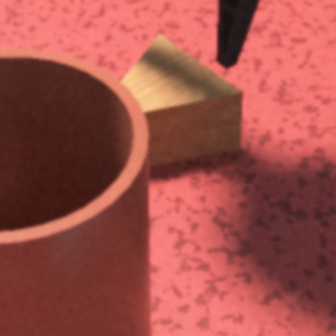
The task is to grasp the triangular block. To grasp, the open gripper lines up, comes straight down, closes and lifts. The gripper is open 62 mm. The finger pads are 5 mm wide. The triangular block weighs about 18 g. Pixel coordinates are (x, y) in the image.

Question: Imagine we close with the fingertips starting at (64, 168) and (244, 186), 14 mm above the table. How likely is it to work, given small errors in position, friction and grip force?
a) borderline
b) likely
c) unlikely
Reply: c
